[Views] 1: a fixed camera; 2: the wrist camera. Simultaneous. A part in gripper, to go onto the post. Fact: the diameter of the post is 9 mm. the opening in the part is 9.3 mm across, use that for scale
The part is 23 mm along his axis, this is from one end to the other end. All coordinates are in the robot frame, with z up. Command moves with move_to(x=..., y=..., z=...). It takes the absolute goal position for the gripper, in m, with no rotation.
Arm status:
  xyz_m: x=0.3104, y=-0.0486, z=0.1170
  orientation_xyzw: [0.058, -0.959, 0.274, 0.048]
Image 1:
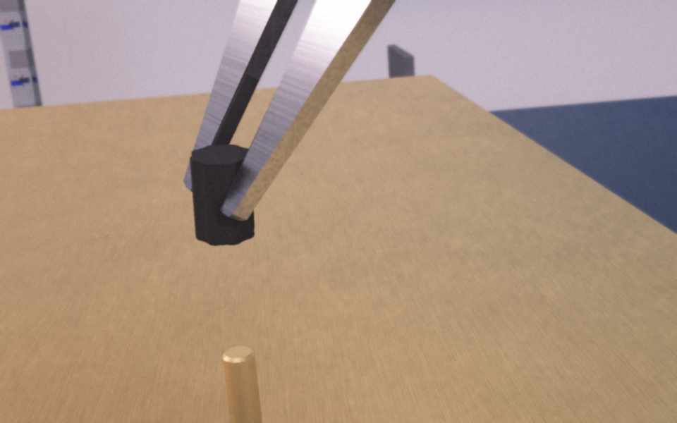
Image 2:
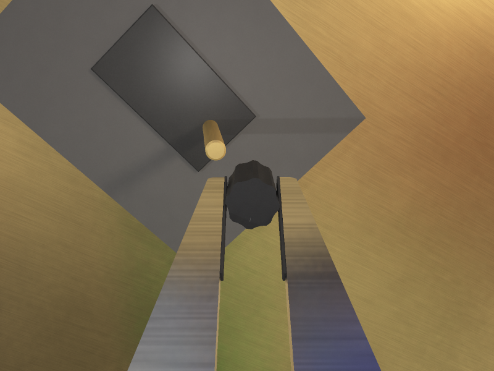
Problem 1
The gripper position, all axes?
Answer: x=0.3104, y=-0.0486, z=0.1170
